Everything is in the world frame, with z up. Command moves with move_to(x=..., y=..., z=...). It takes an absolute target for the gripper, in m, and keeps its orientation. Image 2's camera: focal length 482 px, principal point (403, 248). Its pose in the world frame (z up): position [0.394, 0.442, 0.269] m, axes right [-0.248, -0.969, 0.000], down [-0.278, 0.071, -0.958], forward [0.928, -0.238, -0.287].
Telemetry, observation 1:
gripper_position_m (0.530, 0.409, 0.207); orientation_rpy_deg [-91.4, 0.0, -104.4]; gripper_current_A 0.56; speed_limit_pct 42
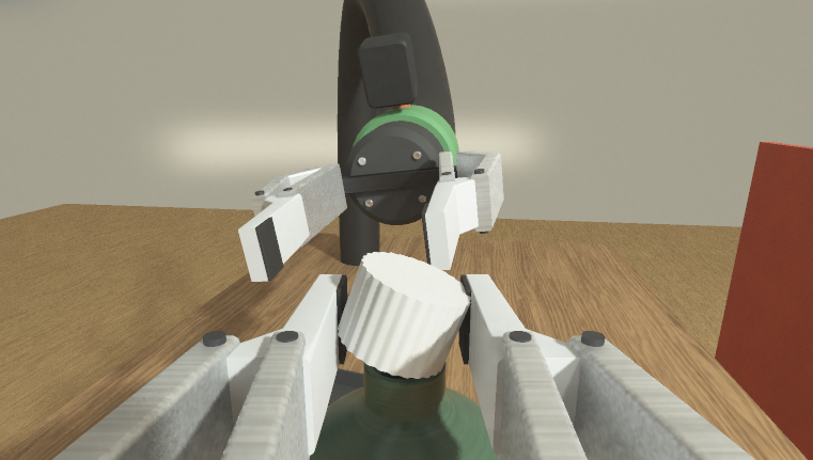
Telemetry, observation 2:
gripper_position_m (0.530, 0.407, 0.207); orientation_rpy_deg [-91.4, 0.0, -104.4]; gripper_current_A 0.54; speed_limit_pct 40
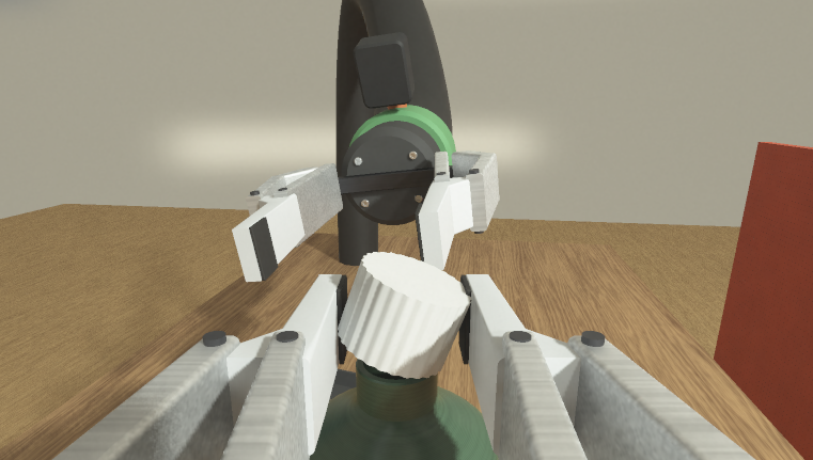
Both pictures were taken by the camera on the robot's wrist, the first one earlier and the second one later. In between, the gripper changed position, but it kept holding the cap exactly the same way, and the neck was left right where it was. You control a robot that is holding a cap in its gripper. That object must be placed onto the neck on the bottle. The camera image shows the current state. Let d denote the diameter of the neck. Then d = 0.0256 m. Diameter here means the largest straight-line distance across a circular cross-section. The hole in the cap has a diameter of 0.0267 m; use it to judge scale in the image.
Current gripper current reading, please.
0.54 A
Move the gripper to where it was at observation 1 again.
move_to(x=0.530, y=0.409, z=0.207)
